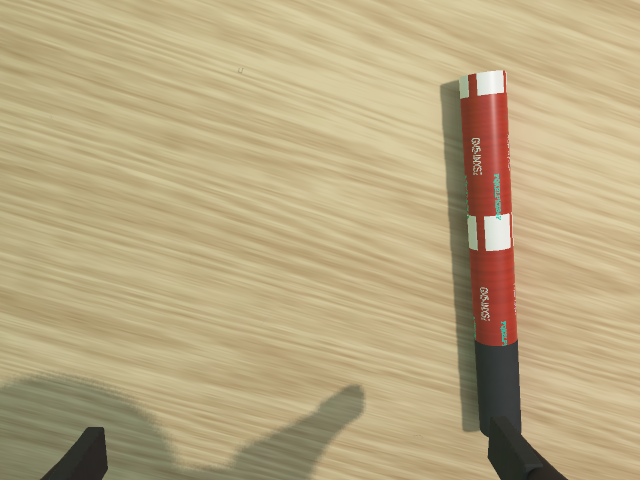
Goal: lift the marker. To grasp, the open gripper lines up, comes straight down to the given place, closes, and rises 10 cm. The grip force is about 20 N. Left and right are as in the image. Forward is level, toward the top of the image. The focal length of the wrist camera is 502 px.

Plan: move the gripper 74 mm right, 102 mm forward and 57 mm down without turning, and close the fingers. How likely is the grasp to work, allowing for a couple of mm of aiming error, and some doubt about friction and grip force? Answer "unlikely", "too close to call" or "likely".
likely

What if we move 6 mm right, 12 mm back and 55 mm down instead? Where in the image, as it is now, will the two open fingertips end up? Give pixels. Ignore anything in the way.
[176, 390] and [449, 384]

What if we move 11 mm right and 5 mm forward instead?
[147, 429] and [527, 419]

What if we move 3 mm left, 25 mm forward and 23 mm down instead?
[117, 333] and [457, 327]
